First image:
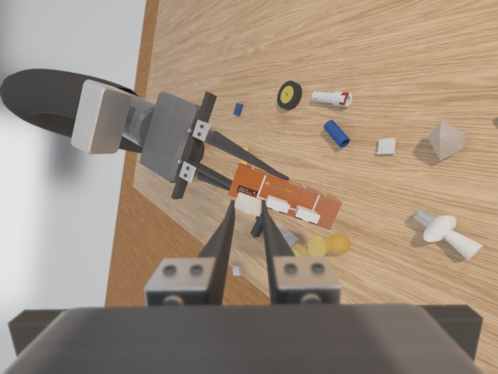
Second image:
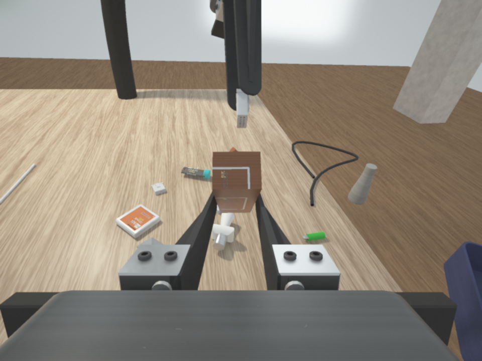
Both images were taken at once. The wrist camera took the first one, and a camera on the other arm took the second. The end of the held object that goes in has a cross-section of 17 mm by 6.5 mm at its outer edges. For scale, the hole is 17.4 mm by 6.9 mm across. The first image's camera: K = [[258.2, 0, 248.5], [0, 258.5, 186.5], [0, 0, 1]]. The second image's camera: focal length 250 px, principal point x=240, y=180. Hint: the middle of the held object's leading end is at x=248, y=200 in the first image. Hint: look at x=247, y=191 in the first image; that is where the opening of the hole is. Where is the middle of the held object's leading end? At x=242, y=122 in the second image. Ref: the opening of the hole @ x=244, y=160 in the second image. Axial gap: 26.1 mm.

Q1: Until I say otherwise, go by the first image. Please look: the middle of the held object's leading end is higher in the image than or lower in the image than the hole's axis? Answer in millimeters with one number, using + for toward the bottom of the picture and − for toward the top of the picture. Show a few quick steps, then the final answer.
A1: Leading end at x=248, y=200, hole at x=247, y=191
Gap along the axis ≈ 26.1 mm
Pushed straight in, it lands at x=249, y=191
Its miss has a component of 0.4 px toward the top of the picture
Scale that way ≈ 1.17 px/mm
Offset = 0.4 / 1.17 = 0.3 mm
So: -0.3

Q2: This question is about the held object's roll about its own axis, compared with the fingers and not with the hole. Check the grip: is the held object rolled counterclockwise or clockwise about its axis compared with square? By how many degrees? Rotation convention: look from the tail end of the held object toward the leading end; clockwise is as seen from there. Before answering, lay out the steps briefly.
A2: Across its leading end, its midline runs from x=237, y=196 to x=259, y=203
Square in the fingers, that would run from x=237, y=200 to x=260, y=199
So it's rolled about 21° clockwise
So: 21° clockwise
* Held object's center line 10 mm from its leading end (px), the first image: x=248, y=203
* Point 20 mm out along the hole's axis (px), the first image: x=246, y=198
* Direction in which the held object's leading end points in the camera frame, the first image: [0.01, -0.22, 0.97]
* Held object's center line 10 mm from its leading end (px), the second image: x=241, y=108
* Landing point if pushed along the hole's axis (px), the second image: x=242, y=160

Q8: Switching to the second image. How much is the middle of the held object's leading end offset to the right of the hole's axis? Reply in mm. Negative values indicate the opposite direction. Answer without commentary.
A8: -1.0
